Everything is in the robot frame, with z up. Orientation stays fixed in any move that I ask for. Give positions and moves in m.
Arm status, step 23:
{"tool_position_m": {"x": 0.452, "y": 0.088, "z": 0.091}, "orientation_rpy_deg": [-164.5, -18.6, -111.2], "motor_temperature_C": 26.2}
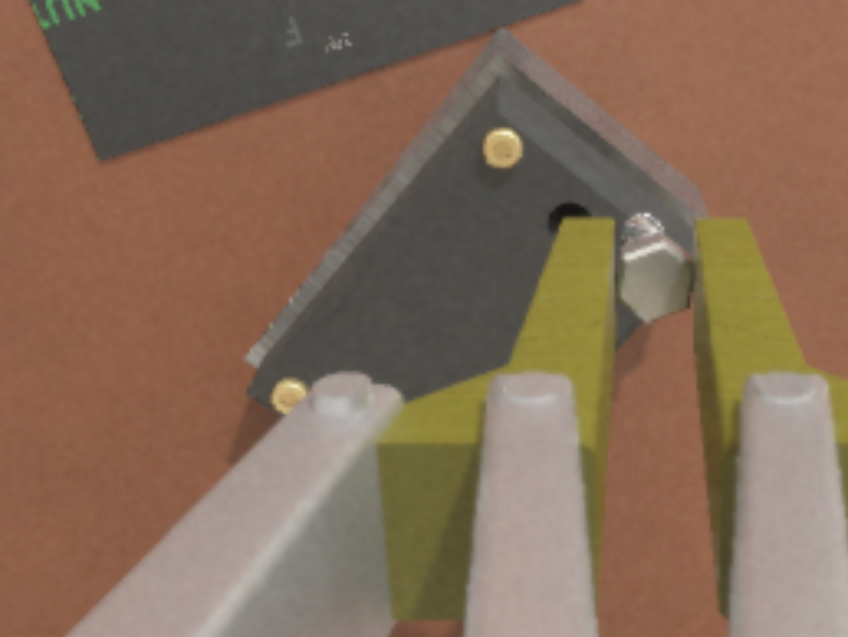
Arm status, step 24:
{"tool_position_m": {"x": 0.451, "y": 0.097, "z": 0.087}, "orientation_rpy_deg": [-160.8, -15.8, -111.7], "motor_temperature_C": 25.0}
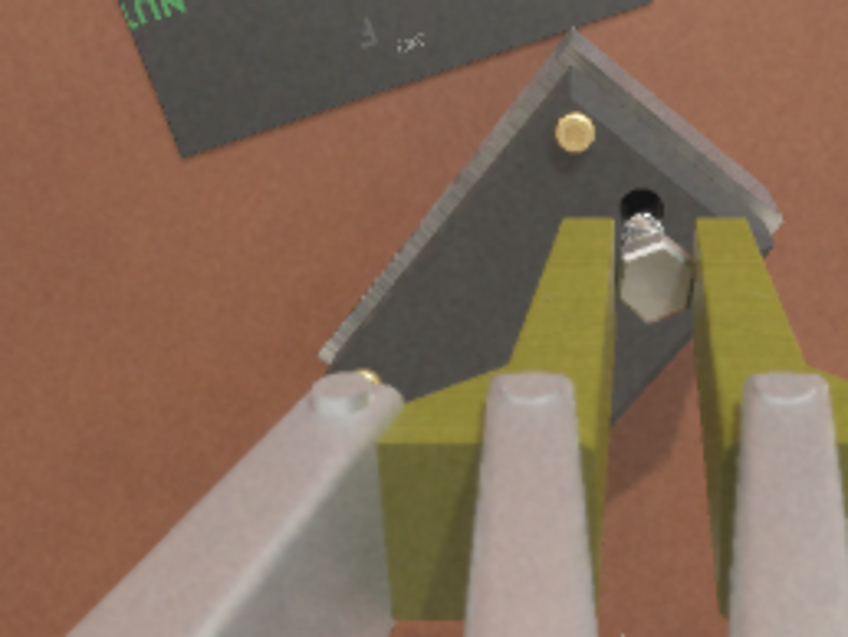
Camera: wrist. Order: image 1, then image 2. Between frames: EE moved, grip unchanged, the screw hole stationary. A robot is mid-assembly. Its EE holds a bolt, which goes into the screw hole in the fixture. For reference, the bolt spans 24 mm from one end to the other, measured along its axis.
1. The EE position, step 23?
{"x": 0.452, "y": 0.088, "z": 0.091}
